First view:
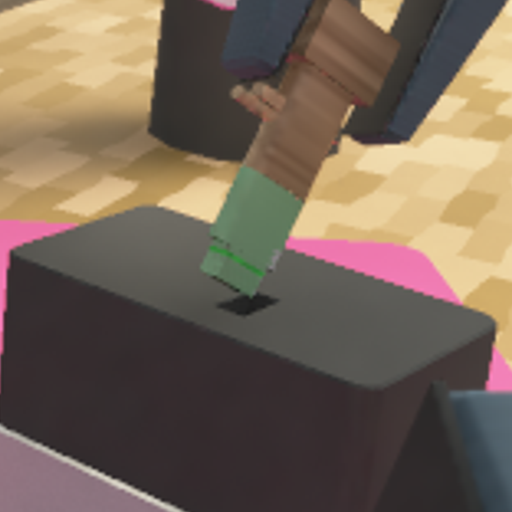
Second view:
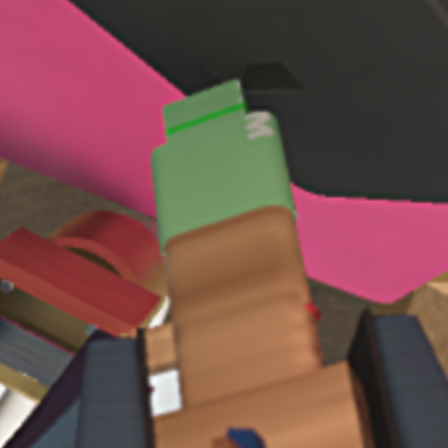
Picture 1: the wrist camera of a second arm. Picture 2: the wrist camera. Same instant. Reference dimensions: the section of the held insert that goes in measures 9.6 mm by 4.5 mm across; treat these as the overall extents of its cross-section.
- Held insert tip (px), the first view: (226, 284)
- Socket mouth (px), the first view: (247, 303)
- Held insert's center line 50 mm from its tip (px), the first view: (351, 20)
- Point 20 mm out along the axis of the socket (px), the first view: (261, 191)
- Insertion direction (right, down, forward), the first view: [-0.06, 0.95, 0.30]
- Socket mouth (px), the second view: (257, 79)
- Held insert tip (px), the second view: (207, 103)
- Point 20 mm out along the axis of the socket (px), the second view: (198, 235)
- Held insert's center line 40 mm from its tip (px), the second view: (257, 419)
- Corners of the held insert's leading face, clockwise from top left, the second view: (164, 105), (236, 78), (249, 100), (178, 126)
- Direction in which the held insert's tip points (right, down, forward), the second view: [-0.08, -0.79, 0.61]
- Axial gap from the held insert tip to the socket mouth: 4 mm
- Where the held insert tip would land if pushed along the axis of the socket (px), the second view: (218, 73)
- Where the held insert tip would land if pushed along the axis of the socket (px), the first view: (223, 306)
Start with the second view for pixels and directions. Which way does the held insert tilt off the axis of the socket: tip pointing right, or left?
Left
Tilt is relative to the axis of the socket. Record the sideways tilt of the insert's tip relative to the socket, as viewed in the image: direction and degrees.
Left, 23°
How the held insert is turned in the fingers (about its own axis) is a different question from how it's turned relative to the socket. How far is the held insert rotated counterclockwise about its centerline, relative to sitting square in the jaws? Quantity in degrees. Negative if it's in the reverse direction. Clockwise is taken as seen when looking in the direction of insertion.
25
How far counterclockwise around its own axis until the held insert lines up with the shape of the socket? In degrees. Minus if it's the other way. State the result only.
16
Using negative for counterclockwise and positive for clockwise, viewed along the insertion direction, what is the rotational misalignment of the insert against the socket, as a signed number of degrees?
+16°
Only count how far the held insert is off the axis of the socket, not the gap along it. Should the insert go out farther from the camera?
No
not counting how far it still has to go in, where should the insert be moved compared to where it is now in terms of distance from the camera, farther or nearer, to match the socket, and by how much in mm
nearer, 2 mm
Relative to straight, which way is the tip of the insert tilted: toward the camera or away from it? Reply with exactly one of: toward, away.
away
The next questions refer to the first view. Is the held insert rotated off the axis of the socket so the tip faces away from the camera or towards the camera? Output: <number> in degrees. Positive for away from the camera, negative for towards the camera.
-27
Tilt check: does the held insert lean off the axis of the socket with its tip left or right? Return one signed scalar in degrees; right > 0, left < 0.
-18
